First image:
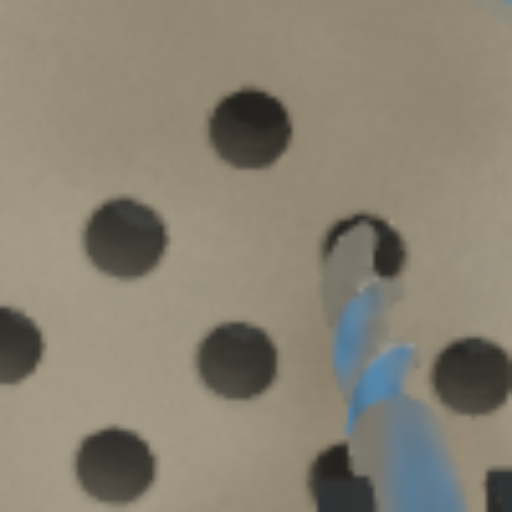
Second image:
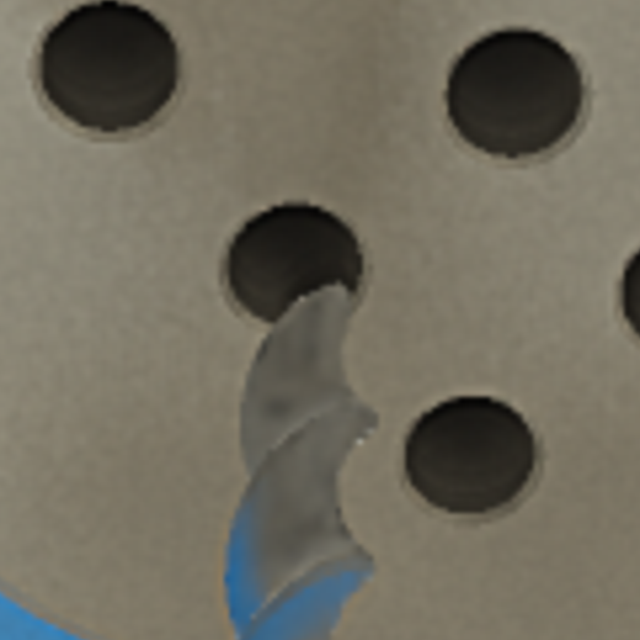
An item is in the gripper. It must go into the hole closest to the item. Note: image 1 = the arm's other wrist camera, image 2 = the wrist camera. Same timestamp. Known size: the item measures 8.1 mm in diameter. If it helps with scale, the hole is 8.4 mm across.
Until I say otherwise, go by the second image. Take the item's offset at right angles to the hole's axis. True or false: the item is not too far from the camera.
False
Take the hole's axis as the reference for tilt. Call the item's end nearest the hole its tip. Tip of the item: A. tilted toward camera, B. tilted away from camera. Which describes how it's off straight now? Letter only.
B
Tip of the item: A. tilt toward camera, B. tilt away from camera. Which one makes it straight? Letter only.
A
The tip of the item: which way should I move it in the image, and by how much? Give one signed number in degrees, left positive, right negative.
4°
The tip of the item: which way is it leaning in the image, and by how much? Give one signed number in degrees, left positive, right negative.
-4°
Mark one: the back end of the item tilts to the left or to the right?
left
